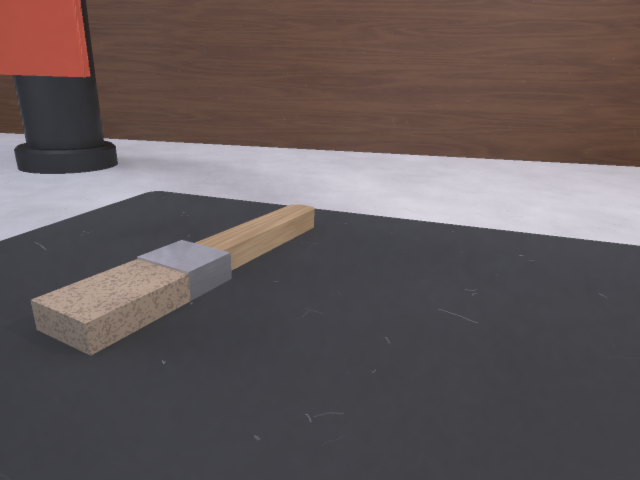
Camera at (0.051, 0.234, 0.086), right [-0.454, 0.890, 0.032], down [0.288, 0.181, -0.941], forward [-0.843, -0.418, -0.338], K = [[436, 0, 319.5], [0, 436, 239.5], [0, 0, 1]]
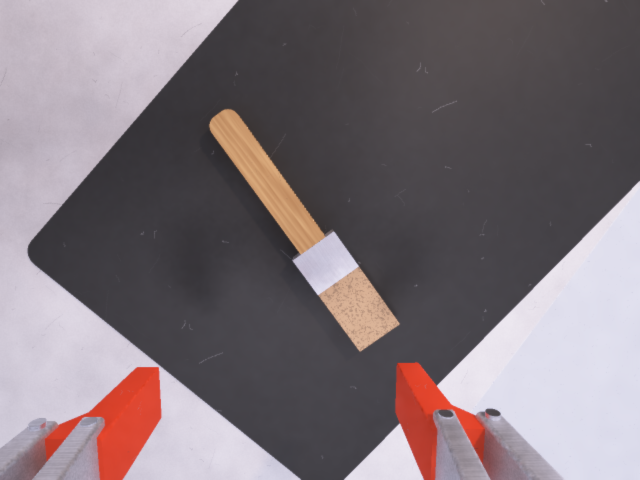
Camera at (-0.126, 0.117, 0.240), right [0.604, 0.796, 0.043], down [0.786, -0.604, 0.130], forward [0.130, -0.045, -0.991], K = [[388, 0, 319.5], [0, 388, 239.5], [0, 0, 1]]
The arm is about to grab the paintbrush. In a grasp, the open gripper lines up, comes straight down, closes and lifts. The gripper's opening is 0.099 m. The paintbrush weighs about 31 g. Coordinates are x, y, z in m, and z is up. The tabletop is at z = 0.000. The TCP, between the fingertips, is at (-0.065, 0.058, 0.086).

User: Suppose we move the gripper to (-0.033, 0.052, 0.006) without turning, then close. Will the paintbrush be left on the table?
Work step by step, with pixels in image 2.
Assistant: Open fingertips: (233, 369) and (388, 366)
Their height above the table: 0.006 m
Way in: clear.
Between the pads: nothing. They close 0.001 m to the side of it.
Answer: Yes.

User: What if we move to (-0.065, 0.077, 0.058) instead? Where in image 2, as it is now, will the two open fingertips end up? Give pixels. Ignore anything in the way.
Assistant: (212, 339) and (414, 336)

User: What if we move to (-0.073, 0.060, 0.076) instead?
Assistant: (160, 364) and (384, 361)
